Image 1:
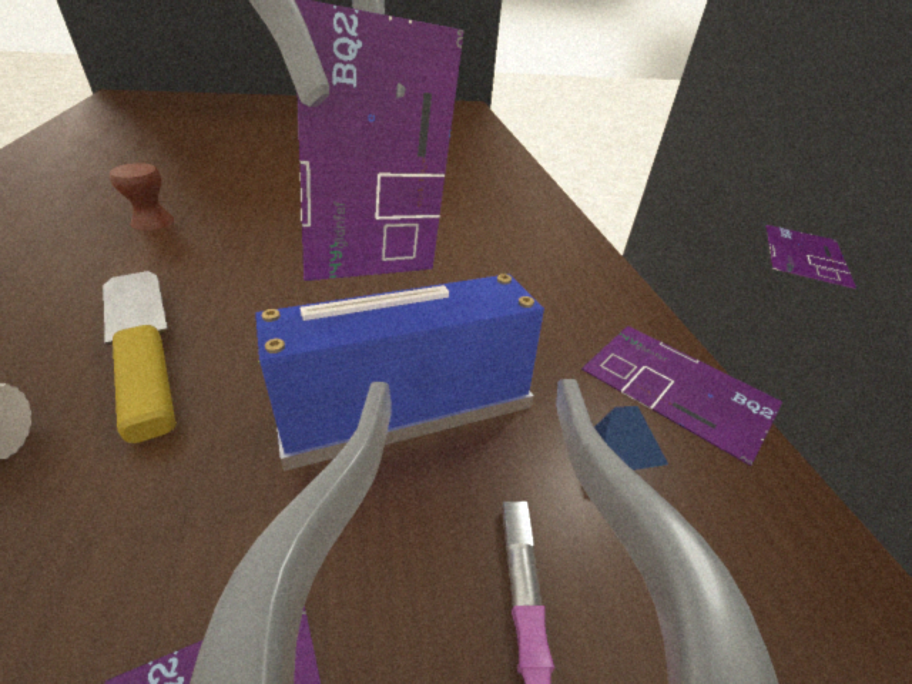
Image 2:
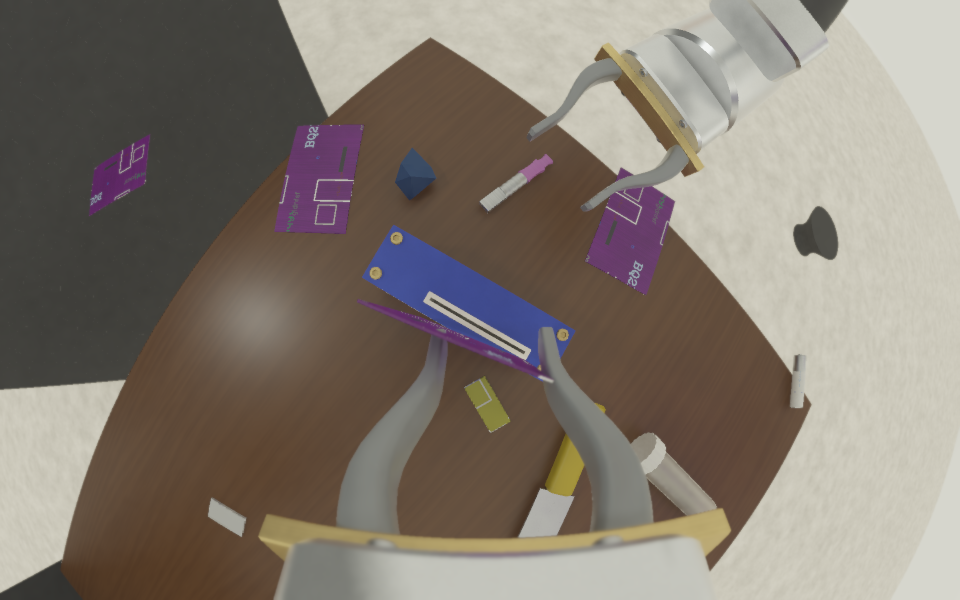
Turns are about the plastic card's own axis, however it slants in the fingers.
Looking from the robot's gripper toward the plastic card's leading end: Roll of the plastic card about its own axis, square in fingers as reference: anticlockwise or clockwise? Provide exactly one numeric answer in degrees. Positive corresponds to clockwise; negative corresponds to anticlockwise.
23.0
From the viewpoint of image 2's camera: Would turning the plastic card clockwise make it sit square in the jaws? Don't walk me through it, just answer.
no
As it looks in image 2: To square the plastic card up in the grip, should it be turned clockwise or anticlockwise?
anticlockwise
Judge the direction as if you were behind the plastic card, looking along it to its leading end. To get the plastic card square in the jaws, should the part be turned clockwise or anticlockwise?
anticlockwise
